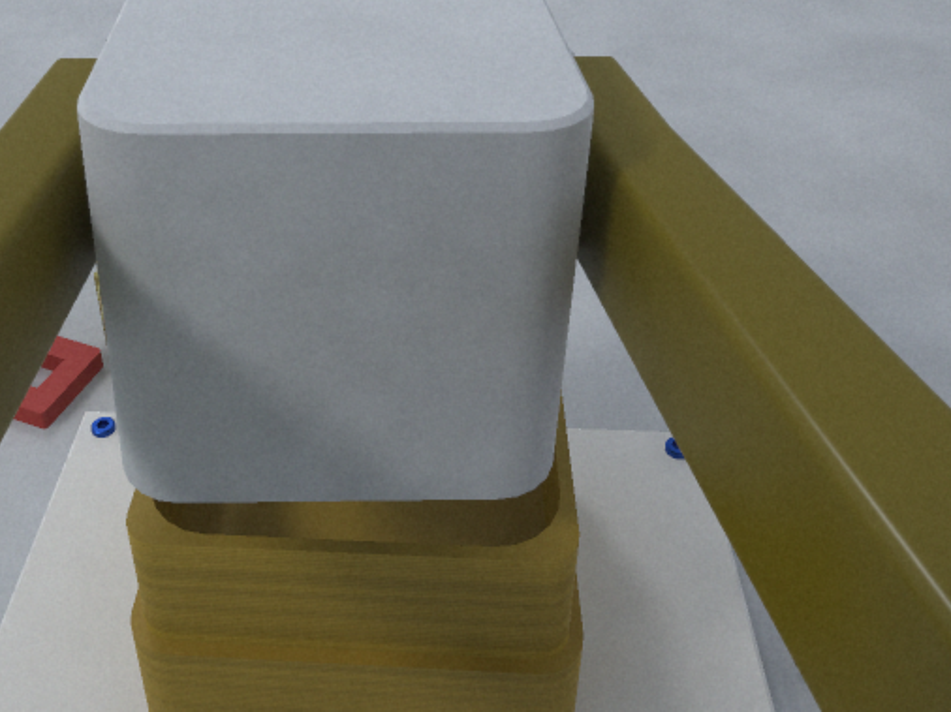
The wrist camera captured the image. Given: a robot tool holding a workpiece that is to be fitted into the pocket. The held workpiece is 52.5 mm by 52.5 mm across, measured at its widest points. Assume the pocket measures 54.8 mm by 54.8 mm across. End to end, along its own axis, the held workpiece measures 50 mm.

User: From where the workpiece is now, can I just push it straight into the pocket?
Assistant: No. Tilt the workpiece's back end 3 deg toward the viewer, pivoting on its lower end. Roll it 5 deg clockwise, as seen from its back end. Shift the workpiece 3.4 mm to the right and 6.6 mm away from the viewer. Then push it straight in.
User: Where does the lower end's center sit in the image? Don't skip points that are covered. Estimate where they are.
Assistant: [338, 359]
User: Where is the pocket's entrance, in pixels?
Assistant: [362, 387]
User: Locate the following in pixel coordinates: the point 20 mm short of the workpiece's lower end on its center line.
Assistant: [337, 237]
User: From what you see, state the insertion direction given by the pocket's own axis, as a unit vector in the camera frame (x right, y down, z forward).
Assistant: [0.03, 0.86, 0.50]
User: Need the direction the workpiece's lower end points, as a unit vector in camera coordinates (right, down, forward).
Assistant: [0.00, 0.89, 0.46]
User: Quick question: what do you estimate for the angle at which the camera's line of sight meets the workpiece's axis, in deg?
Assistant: 51
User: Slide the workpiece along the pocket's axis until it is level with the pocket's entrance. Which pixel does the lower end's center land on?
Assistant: [341, 421]
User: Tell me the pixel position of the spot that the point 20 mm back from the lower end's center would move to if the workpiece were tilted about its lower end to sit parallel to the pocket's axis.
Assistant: [332, 241]
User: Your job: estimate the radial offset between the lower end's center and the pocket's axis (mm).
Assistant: 7.5
